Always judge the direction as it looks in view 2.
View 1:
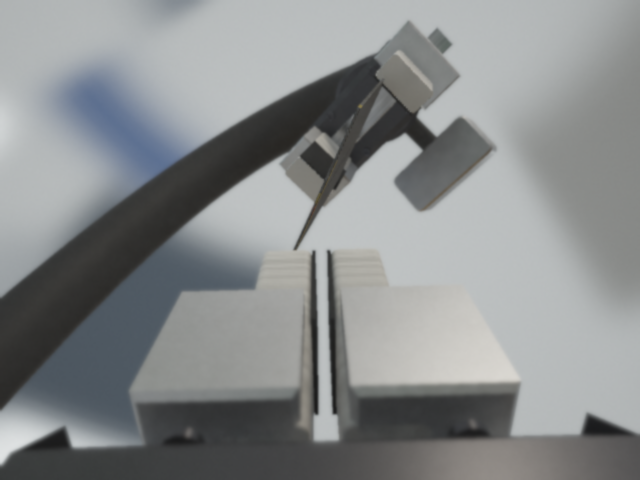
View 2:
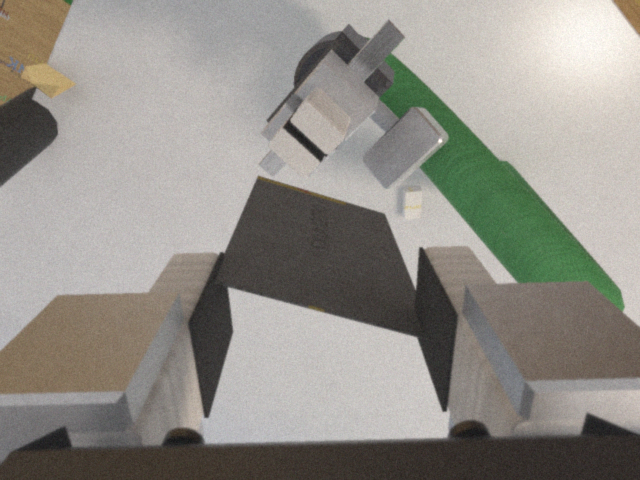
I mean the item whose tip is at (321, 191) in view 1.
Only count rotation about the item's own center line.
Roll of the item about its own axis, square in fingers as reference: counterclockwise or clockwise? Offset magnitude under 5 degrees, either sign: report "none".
clockwise
